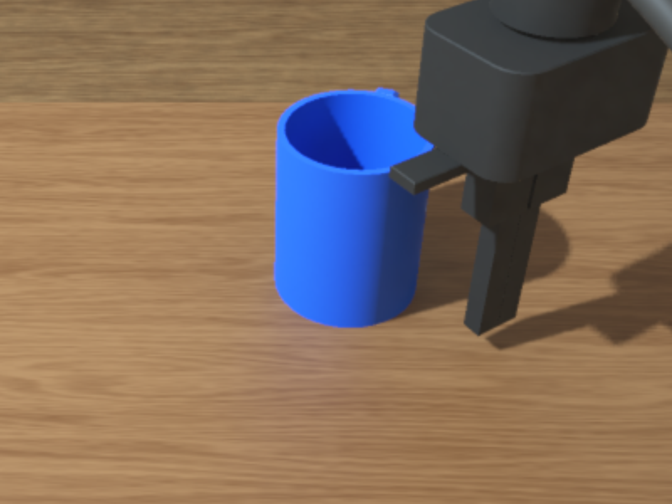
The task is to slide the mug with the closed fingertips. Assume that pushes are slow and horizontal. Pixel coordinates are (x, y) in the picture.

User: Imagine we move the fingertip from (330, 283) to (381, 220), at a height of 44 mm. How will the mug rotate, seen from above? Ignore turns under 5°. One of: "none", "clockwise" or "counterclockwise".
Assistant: counterclockwise
